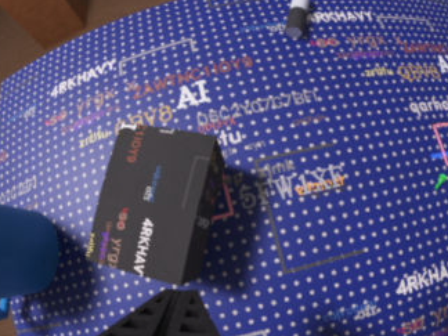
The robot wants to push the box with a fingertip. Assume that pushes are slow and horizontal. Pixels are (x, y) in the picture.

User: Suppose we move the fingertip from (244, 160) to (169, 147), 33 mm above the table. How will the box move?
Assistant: It slides, and turns counterclockwise by about 35° (seen from above).

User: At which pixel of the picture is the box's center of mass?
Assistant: (161, 205)

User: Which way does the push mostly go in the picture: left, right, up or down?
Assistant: left
